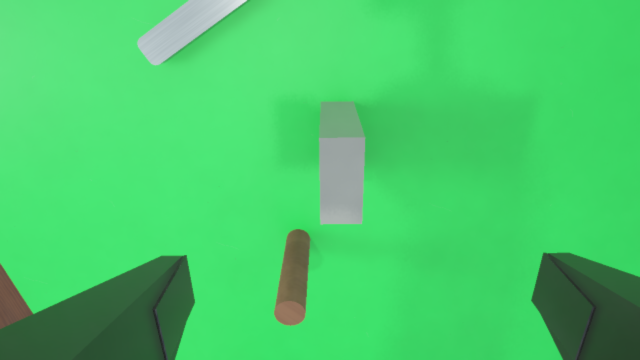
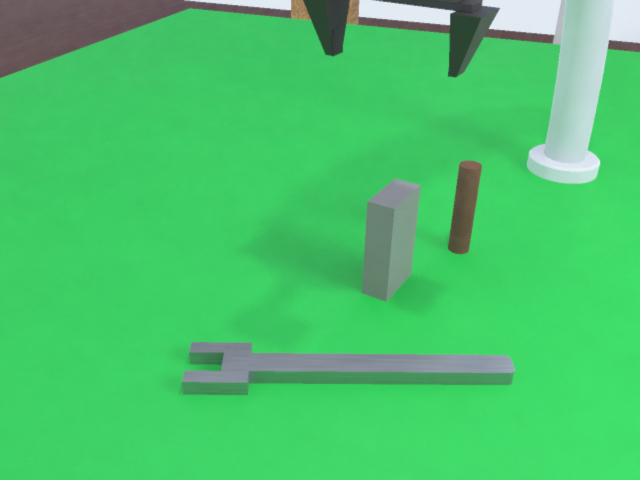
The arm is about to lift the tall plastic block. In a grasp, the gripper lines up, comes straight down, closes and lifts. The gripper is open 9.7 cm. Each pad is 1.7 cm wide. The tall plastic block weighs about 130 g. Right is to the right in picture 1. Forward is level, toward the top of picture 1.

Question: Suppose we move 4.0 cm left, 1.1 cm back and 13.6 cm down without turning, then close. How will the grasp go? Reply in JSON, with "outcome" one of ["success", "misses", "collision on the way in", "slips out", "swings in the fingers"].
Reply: {"outcome": "collision on the way in"}

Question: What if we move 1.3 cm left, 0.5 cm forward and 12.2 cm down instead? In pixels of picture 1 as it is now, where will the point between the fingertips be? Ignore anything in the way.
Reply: (319, 134)

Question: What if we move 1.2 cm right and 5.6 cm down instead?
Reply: (380, 192)

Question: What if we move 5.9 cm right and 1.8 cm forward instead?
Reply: (592, 224)
